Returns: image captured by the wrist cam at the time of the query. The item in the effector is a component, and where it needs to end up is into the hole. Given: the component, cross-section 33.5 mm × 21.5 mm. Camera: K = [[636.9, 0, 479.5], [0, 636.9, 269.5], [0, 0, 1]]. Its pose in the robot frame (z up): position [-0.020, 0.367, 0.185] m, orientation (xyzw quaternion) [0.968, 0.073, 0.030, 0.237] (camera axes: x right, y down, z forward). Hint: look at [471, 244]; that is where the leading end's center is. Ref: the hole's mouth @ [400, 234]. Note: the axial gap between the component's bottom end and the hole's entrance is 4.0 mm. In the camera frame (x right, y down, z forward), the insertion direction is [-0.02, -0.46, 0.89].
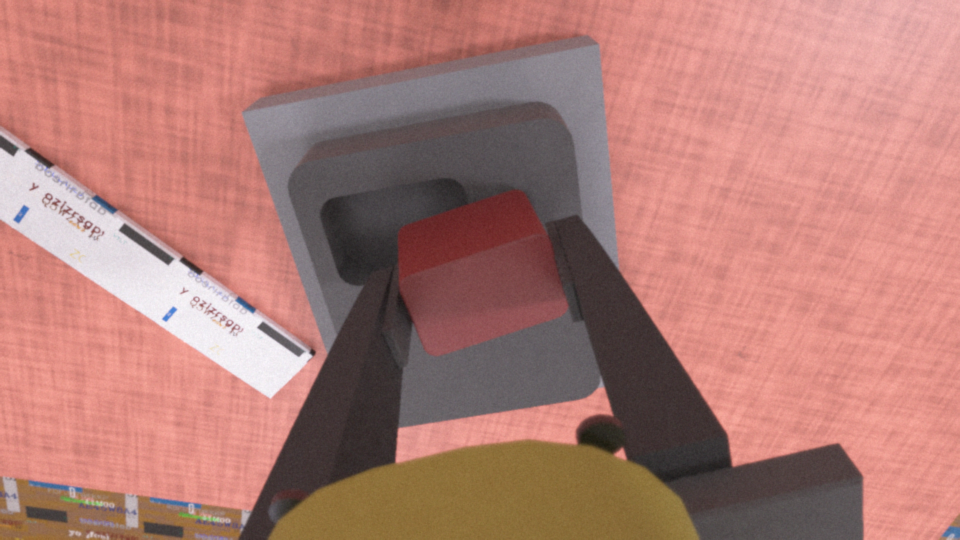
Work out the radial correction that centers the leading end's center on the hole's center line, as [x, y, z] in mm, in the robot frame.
[-18.3, -1.7, 0.0]
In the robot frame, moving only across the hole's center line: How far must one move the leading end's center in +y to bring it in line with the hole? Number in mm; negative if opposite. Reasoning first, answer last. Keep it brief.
Move right ≈ -18.4 mm, along [1.00, 0.04, 0.00]
Move away from the camera ≈ 0.9 mm, along [0.04, -1.00, 0.00]
y: -18.4 × 0.04 + 0.9 × -1.0 = -1.6 mm
Answer: -1.6
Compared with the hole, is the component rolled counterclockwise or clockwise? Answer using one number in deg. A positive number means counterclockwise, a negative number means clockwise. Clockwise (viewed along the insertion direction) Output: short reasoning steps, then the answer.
Across its leading end, its midline runs from [409, 264] to [534, 223]
Matched to the hole, that would run from [406, 258] to [535, 230]
So it's rolled about 6° counterclockwise
Answer: 6
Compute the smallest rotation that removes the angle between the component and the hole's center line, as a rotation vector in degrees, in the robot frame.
[1, -6, 0]
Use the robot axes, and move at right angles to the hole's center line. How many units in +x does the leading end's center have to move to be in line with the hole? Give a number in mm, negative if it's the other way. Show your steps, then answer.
Move right ≈ -18.4 mm, along [1.00, 0.04, 0.00]
Move away from the camera ≈ 0.9 mm, along [0.04, -1.00, 0.00]
x: -18.4 × 1.0 + 0.9 × 0.04 = -18.4 mm
Answer: -18.4
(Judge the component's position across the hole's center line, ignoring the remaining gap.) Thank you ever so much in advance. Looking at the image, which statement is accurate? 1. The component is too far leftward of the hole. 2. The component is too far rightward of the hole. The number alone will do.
2
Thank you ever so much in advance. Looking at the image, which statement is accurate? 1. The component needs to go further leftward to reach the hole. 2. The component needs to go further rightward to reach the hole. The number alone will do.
1
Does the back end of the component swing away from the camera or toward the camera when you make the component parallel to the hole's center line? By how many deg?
1° away
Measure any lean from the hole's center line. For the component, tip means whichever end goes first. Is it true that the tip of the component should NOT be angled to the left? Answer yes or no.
yes
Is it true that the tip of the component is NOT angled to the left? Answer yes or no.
no
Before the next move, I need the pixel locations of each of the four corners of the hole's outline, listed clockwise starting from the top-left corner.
[314, 201], [462, 174], [480, 265], [342, 288]
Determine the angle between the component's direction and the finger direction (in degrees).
6
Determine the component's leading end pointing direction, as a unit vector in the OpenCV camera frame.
[-0.12, -0.45, 0.88]
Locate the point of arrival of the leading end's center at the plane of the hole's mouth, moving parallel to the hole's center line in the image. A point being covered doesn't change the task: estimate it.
[471, 237]
